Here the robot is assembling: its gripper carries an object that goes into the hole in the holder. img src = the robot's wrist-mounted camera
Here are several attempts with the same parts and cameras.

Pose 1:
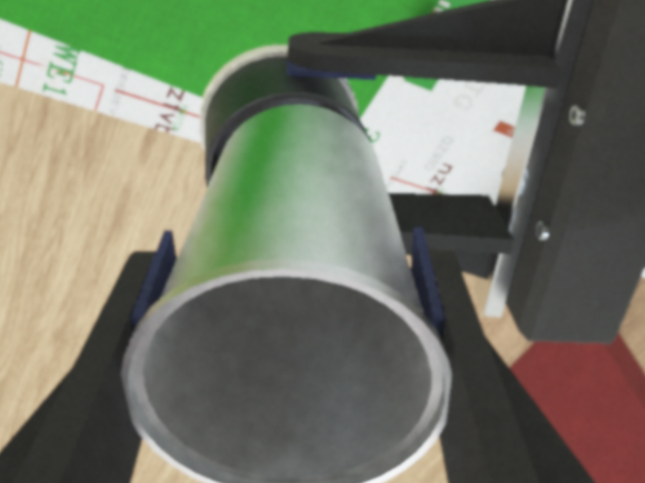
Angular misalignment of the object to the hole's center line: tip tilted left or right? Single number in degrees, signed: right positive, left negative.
9

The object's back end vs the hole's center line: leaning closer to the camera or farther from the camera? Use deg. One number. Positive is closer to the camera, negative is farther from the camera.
2

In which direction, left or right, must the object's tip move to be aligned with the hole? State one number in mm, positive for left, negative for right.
2

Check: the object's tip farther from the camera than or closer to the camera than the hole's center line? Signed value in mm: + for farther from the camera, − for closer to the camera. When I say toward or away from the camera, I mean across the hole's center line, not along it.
-6
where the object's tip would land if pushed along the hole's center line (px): (292, 150)

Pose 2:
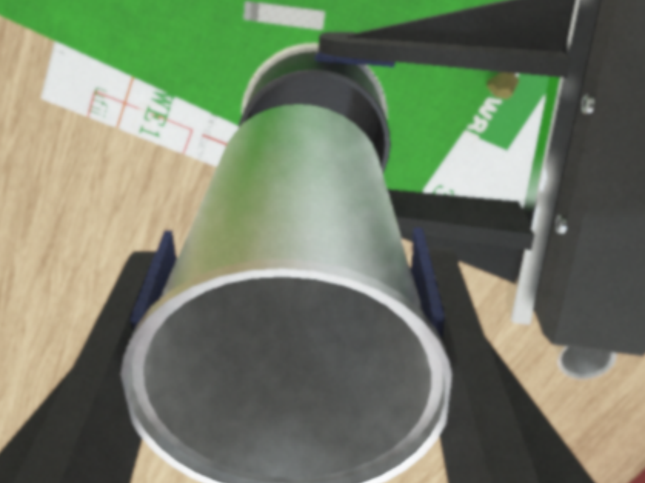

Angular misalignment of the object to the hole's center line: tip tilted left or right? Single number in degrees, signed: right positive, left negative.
-1

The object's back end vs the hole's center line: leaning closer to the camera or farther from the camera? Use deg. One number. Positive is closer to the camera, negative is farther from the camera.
-8

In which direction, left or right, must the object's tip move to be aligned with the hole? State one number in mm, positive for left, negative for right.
-3

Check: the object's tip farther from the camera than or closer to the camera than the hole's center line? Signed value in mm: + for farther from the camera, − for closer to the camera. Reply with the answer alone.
-3
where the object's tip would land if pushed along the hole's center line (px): (303, 133)

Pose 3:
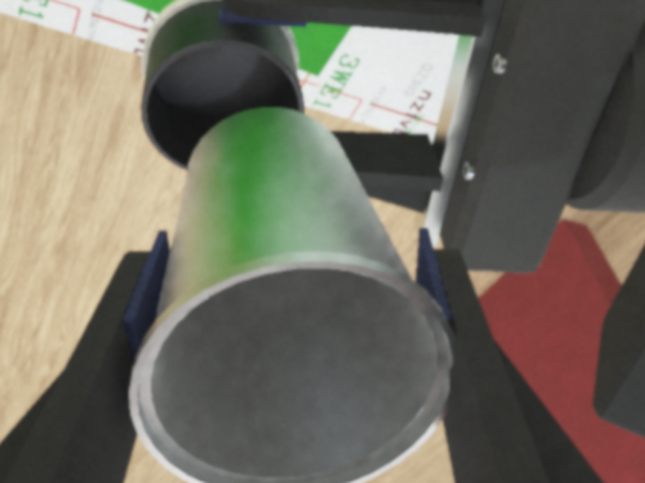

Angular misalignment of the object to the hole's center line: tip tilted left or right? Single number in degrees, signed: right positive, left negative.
0

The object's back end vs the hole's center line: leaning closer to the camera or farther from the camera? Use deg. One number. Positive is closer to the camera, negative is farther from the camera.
9

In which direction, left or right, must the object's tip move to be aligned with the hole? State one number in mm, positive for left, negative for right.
9
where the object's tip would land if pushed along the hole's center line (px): (258, 112)

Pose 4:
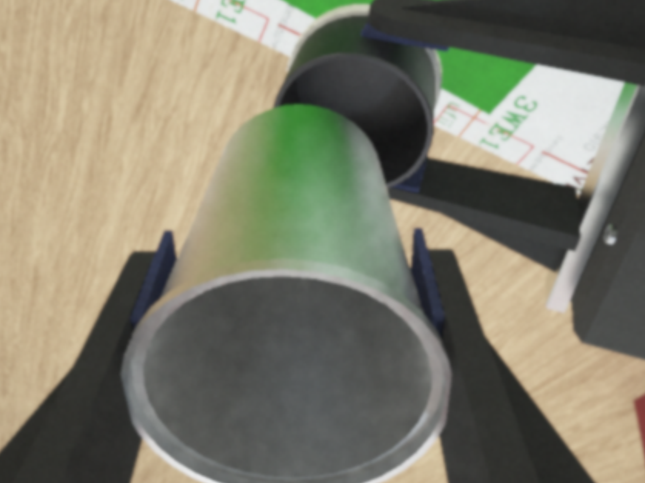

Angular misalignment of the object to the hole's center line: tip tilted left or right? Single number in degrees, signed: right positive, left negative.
-8

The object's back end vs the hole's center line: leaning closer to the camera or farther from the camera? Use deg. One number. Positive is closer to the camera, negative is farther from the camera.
8

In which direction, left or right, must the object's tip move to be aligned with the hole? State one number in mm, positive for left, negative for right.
-8

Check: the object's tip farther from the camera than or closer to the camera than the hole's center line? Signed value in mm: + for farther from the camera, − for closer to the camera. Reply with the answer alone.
-1
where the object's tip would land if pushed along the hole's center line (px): (320, 117)

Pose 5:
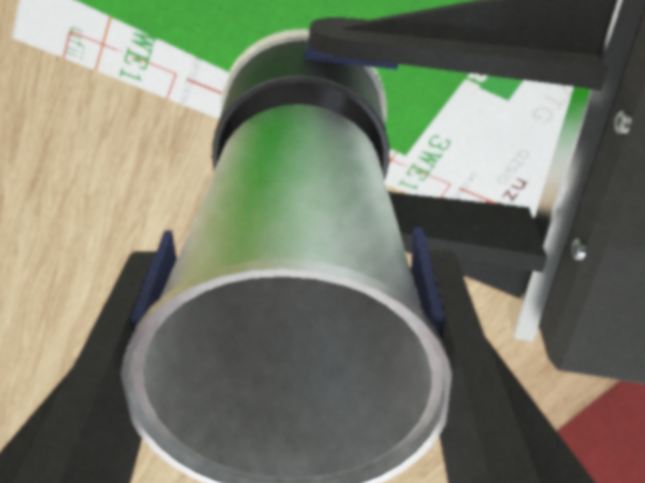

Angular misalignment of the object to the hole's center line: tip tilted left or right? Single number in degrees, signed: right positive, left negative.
0

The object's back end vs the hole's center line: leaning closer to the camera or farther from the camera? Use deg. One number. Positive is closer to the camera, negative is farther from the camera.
0

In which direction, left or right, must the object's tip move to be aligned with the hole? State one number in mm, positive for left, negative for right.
0

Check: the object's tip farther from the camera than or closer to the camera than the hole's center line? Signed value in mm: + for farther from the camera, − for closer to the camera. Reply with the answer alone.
0
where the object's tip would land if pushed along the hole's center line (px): (300, 160)

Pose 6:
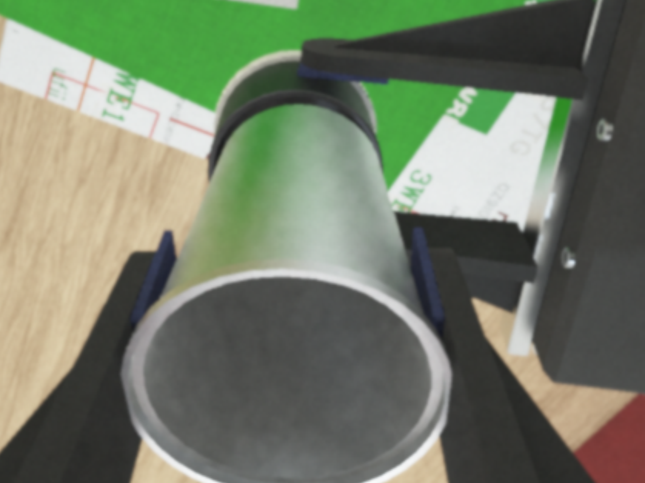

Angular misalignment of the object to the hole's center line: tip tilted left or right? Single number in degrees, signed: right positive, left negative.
2

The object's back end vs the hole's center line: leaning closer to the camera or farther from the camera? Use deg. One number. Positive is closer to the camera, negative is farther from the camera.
-4

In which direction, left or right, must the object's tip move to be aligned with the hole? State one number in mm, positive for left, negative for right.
1

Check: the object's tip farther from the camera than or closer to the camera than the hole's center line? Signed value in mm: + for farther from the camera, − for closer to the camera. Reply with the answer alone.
-3
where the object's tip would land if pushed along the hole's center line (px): (299, 160)
